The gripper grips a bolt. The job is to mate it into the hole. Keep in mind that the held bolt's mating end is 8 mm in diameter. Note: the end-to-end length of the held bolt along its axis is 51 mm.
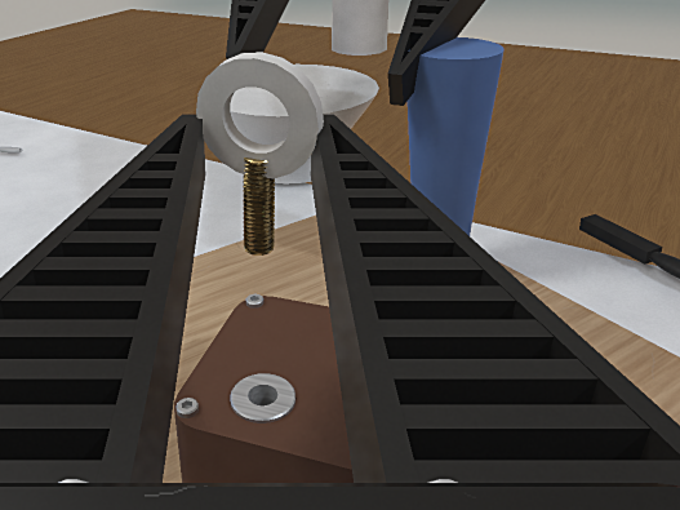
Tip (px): [258, 247]
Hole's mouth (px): [262, 394]
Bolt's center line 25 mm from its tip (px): [258, 160]
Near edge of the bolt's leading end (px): [259, 256]
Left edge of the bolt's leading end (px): [243, 247]
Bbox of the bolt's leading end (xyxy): [243, 239, 273, 256]
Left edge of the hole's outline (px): [247, 395]
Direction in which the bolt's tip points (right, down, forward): [0.00, 0.90, 0.44]
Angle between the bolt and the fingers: 90 degrees
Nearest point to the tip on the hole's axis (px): [256, 250]
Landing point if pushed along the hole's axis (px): [265, 391]
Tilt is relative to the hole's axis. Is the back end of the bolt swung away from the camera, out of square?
No
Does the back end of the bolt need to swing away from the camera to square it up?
Yes
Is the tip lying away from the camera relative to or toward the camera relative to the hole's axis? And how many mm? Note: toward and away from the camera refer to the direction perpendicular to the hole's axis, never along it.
Away, 1 mm
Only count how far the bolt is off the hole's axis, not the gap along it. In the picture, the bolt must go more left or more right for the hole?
More left
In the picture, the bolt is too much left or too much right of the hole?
Too much right
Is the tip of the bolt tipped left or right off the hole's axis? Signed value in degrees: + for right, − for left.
-2
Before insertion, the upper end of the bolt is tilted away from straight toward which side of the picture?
Right
